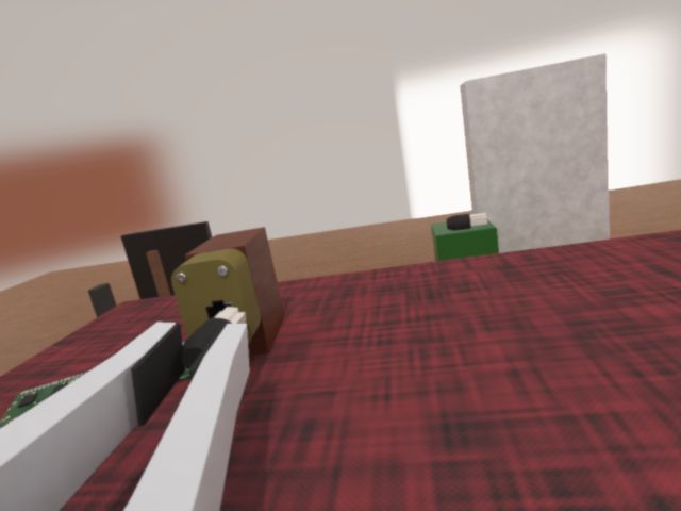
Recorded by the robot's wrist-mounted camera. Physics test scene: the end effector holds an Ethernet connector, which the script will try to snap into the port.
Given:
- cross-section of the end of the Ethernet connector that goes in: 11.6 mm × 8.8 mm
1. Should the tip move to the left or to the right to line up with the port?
left

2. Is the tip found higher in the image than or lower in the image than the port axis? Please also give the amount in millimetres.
lower, 1.0 mm

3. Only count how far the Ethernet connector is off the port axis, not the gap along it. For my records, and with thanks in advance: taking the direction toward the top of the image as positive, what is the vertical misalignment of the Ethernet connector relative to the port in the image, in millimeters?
-1.0 mm

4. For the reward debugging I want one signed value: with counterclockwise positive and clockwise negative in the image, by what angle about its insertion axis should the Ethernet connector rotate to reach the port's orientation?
10°

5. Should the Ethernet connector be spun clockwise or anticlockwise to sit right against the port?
anticlockwise
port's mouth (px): (220, 312)
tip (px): (233, 318)
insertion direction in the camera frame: [0.03, -0.25, 0.97]
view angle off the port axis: 28 deg
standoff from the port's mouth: 4.5 mm
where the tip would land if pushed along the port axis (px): (236, 314)
